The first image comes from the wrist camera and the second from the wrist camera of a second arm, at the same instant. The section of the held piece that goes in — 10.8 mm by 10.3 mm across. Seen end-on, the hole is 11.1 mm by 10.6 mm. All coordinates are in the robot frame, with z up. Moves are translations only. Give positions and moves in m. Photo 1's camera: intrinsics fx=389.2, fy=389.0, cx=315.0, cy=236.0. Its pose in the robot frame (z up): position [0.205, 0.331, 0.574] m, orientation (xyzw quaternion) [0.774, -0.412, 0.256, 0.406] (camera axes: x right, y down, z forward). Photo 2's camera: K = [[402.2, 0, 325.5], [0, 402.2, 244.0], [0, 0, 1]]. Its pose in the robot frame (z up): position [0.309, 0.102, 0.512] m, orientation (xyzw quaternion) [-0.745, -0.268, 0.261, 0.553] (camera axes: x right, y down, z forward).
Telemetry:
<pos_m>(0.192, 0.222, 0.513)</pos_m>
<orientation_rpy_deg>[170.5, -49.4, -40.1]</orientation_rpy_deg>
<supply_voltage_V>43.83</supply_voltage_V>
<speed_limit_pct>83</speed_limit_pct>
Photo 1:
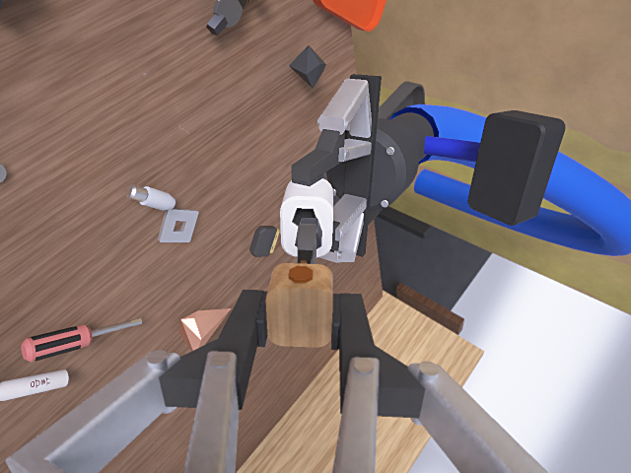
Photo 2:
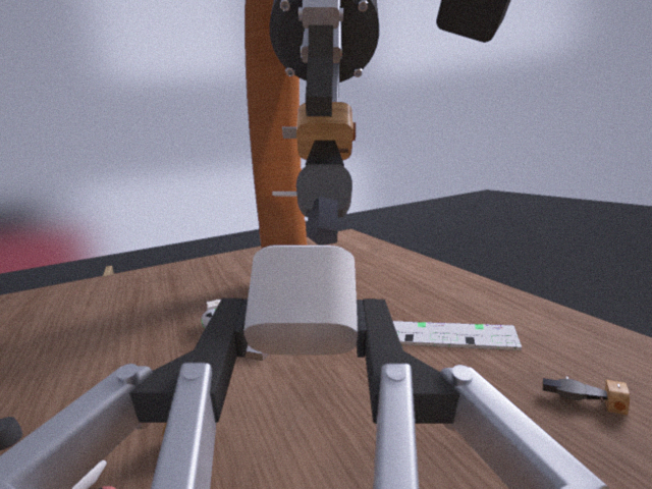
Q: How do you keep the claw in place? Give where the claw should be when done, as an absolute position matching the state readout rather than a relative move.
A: (0.192, 0.222, 0.513)
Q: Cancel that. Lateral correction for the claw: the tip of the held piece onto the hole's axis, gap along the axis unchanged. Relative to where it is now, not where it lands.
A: (-0.002, 0.001, -0.002)
